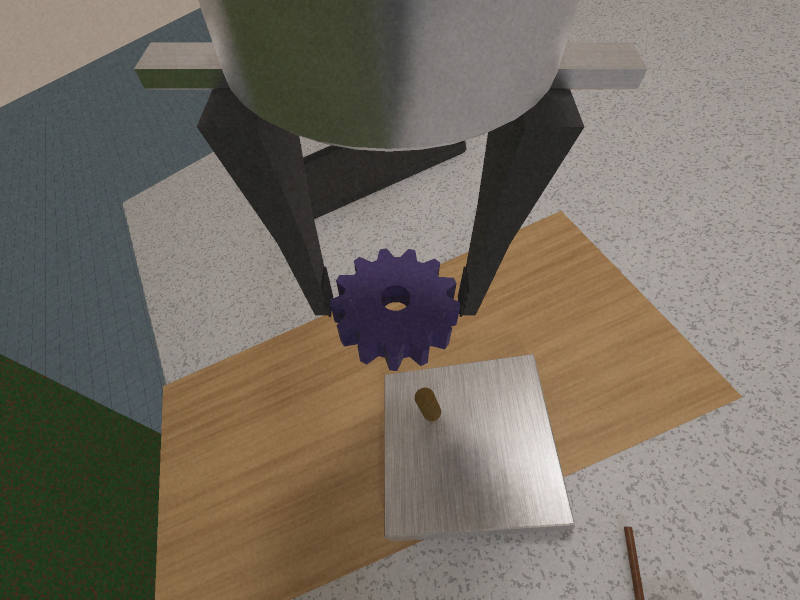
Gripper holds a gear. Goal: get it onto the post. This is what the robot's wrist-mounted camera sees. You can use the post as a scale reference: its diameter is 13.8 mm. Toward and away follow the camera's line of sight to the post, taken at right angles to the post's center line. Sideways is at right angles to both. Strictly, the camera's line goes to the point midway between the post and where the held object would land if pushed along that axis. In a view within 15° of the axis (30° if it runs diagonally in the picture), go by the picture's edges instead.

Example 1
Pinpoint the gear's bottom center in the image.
(395, 314)
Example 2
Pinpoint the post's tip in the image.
(424, 396)
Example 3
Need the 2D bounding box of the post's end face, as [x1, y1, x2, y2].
[414, 387, 434, 406]
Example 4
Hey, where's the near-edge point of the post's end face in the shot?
(428, 405)
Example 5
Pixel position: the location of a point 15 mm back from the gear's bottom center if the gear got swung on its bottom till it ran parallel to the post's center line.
(387, 296)
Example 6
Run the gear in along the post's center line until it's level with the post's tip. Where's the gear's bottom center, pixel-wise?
(431, 391)
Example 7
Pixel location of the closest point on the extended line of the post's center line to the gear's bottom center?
(386, 320)
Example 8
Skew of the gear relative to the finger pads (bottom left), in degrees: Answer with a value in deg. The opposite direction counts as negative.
0
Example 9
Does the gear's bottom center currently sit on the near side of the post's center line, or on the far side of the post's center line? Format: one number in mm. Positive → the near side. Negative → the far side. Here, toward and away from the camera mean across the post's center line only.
-1.0
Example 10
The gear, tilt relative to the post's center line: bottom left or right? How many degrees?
left, 12°
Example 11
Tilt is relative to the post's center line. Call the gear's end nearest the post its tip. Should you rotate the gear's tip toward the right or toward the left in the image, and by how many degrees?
Toward the right, 12°
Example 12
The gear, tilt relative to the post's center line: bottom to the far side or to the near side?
far side
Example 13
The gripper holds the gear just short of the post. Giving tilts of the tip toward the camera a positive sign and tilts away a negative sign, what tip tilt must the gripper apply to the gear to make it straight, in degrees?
+9°
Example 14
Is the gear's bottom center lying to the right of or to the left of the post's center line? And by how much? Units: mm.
right, 5.7 mm
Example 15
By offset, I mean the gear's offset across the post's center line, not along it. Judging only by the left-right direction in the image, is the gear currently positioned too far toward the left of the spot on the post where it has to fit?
No
